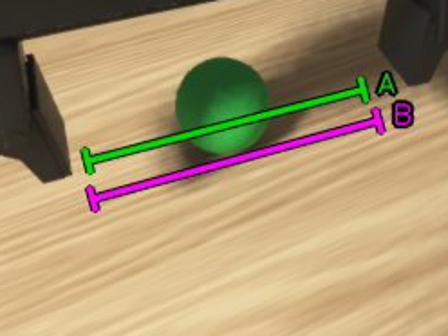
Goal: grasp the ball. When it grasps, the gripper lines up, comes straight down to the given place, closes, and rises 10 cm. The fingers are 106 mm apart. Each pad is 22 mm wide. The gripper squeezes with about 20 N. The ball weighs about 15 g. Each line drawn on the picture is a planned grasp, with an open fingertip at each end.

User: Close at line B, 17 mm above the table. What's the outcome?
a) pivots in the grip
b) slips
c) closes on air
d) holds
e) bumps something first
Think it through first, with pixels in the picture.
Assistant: Open fingertips: (92, 198) and (378, 120)
Way in: clear.
The fingers overlap it by 11 mm from their tips.
They meet a corner or a slope.
That's too steep for friction to hold.
Answer: b
